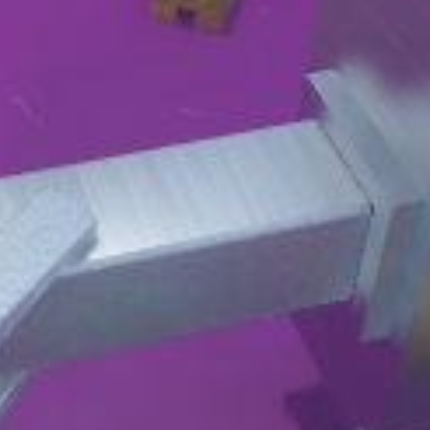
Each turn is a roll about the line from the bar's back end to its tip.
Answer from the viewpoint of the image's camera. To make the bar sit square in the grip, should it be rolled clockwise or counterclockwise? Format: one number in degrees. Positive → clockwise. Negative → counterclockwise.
14
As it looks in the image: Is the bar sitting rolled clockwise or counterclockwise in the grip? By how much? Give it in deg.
Counterclockwise, 14°
